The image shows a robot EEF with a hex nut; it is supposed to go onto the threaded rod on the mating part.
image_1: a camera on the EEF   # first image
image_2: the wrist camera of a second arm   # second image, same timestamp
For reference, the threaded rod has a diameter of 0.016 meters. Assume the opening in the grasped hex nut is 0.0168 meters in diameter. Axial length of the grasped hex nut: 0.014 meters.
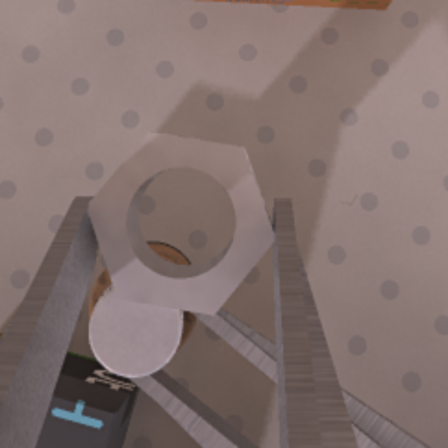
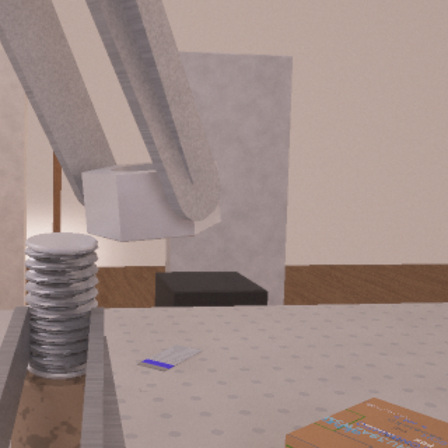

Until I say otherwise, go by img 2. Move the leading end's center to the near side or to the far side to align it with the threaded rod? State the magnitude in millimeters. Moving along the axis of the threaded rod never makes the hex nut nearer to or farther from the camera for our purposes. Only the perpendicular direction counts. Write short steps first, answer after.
Leading end at (154, 228), threaded rod at (61, 239)
Gap along the axis ≈ 1.6 mm
Pushed straight on, it lands at (154, 235)
Its miss has a component of 5.3 px to the far side
Scale that way ≈ 0.99 px/mm
Offset = 5.3 / 0.99 = 5.4 mm
Answer: 5.4 mm to the near side
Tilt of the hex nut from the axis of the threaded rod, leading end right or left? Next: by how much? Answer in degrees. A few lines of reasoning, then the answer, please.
Leading end at (154, 228)
10 mm back along its center line: (150, 183)
If it were straight, that would be at (155, 183)
The difference has a component of 4.6 px left
At about 4.58 px/mm, that's 4.6 / 4.58 = 1.0 mm
Its back end leans asin(1.0 / 10) = 6° that way, so its leading end points right
Answer: 6° right
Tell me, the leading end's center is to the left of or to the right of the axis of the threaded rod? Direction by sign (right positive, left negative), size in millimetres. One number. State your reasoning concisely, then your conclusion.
Leading end at (154, 228), threaded rod at (61, 239)
Gap along the axis ≈ 1.6 mm
Pushed straight on, it lands at (154, 235)
Its miss has a component of 92.2 px right
Scale that way ≈ 4.63 px/mm
Offset = 92.2 / 4.63 = 19.9 mm
Answer: +19.9
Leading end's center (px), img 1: (188, 214)
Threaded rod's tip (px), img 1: (135, 329)
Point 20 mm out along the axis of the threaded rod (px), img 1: (126, 351)
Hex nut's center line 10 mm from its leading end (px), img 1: (183, 220)
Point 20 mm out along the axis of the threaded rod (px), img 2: (62, 144)
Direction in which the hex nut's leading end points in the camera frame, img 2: [0.08, 0.99, 0.13]
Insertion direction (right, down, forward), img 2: [-0.02, 0.99, 0.15]
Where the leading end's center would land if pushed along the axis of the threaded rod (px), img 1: (188, 214)
